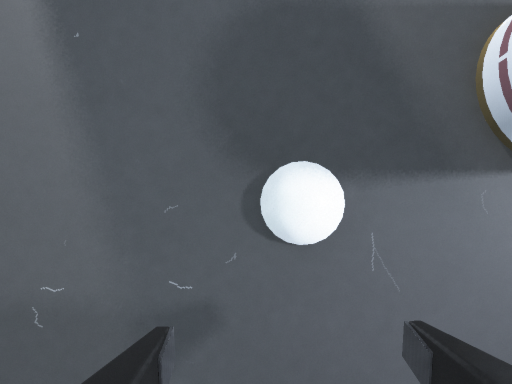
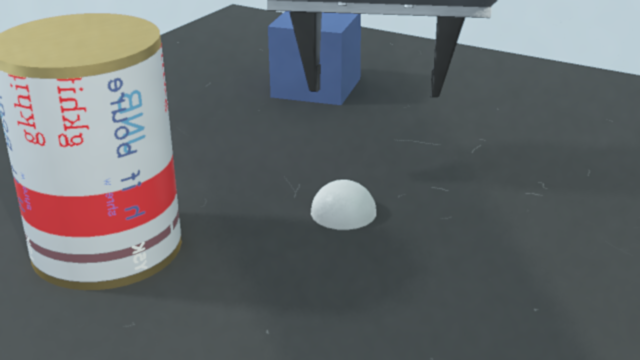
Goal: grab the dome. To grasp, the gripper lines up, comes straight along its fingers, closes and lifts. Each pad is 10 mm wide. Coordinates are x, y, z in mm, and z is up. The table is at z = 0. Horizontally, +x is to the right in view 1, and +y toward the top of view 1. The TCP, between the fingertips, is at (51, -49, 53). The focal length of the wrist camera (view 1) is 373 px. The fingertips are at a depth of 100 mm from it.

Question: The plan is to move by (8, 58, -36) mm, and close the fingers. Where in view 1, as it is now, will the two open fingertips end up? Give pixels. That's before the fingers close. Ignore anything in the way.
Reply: (218, 154) and (379, 151)

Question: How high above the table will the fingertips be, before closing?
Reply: 17 mm

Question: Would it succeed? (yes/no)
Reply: no

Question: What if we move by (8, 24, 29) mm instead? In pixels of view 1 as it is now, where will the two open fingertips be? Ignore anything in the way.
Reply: (187, 262) and (498, 256)

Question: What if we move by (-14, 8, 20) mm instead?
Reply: (89, 335) and (374, 328)

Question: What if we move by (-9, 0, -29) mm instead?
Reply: (166, 317) and (344, 313)

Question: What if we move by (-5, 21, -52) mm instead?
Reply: (188, 251) and (336, 248)

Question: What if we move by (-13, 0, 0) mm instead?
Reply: (125, 342) and (354, 337)
